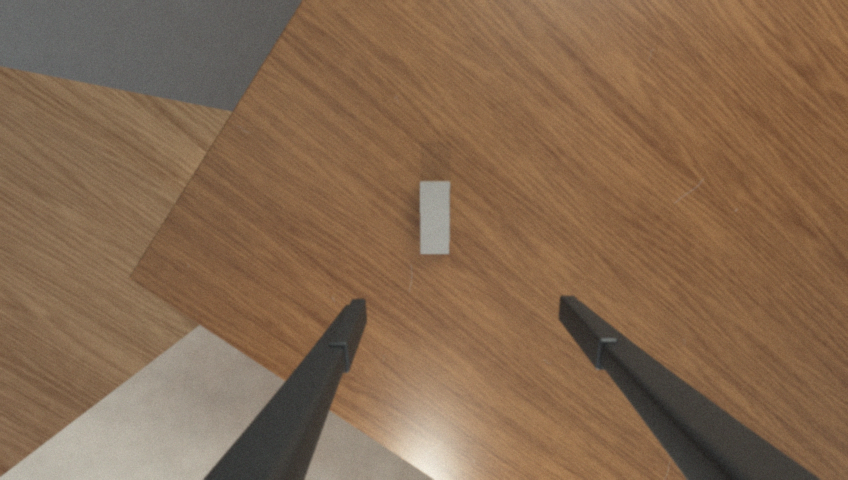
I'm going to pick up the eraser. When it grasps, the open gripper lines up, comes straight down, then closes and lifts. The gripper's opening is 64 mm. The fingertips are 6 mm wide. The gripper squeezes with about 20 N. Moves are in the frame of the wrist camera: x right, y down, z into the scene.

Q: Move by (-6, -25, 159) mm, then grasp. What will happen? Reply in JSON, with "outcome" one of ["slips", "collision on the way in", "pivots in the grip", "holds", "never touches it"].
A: {"outcome": "holds"}

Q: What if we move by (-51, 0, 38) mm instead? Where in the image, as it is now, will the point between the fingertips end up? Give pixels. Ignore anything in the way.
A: (337, 292)

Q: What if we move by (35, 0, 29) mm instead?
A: (538, 295)
